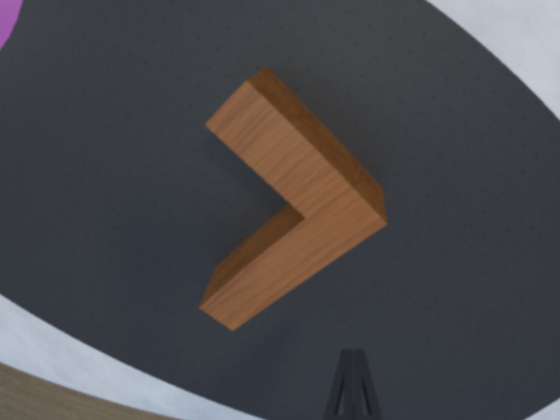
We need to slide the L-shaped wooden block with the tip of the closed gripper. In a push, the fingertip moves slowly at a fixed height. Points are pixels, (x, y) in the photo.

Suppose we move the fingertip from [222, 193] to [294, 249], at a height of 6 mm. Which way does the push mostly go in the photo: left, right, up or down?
right

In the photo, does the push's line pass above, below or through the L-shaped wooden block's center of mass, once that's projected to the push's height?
Below it

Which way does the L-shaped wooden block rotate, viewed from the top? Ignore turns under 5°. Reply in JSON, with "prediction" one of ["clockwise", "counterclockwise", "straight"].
{"prediction": "counterclockwise"}
